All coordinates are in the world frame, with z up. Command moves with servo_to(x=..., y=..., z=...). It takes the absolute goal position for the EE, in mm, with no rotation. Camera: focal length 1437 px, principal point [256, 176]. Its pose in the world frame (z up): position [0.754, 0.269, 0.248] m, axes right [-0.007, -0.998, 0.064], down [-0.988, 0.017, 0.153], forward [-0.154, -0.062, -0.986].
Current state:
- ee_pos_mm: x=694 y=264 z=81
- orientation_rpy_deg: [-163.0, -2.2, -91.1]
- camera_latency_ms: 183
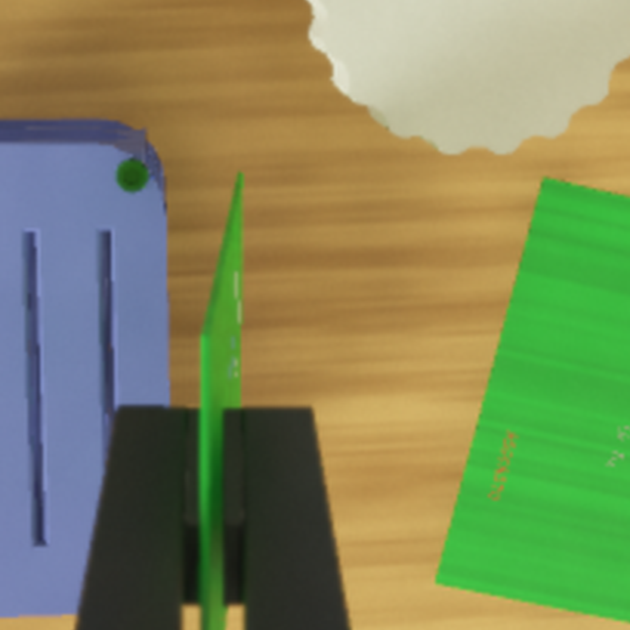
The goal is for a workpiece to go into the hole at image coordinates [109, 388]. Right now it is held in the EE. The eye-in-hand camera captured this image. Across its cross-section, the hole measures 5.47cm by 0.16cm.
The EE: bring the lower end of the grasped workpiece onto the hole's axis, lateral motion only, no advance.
servo_to(x=682, y=286, z=81)

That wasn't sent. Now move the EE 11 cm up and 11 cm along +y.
servo_to(x=694, y=374, z=191)
